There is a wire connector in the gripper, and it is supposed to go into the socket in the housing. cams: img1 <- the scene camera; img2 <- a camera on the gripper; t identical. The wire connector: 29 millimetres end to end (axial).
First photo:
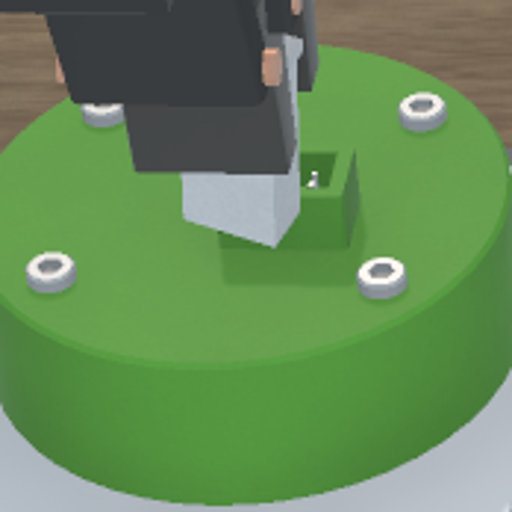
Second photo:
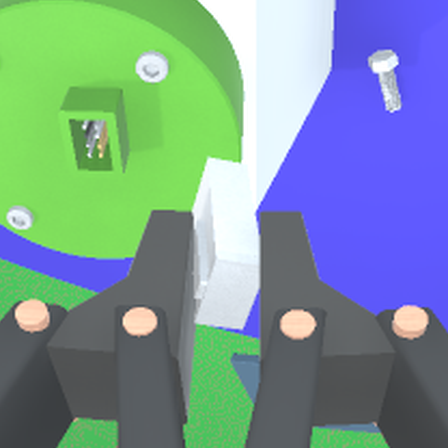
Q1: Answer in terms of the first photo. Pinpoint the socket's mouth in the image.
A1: [284, 169]

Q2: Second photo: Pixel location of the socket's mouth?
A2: [91, 146]

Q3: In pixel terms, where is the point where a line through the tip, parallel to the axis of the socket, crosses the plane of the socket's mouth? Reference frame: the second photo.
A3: [221, 147]

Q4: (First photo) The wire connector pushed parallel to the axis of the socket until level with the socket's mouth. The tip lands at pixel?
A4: [252, 294]

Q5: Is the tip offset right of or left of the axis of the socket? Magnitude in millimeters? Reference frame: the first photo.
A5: Left, 6 mm

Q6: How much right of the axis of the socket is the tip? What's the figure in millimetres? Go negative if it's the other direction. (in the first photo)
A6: -6

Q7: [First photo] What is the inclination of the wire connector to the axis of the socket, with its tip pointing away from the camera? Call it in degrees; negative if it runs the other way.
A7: 7

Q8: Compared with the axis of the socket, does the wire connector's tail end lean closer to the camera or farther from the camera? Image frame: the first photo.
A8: Closer

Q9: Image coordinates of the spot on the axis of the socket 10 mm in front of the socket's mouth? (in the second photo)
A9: [81, 176]

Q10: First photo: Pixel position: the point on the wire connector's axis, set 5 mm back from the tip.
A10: [241, 188]

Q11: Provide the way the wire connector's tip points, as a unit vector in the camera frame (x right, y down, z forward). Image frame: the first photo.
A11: [-0.03, 0.76, 0.65]

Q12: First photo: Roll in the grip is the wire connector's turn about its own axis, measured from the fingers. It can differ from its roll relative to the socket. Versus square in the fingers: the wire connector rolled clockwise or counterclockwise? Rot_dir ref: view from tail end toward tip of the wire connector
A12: Clockwise

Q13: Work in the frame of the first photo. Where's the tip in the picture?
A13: [241, 216]

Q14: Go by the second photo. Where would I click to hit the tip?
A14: [218, 187]

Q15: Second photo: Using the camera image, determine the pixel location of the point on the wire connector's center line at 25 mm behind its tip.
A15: [228, 276]

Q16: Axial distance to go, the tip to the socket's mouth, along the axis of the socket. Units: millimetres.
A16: 12 mm

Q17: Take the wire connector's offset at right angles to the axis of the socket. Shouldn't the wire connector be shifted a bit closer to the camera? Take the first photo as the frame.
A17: No

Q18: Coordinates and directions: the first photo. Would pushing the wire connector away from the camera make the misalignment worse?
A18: No

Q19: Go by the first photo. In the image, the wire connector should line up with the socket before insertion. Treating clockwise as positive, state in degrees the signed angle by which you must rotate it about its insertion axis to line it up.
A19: -16°

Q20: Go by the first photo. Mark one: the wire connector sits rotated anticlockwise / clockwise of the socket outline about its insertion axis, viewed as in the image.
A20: clockwise

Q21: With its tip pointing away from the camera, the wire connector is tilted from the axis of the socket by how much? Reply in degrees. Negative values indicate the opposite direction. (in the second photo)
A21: 7

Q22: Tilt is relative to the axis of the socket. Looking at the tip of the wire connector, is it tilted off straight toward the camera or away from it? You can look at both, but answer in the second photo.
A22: Away
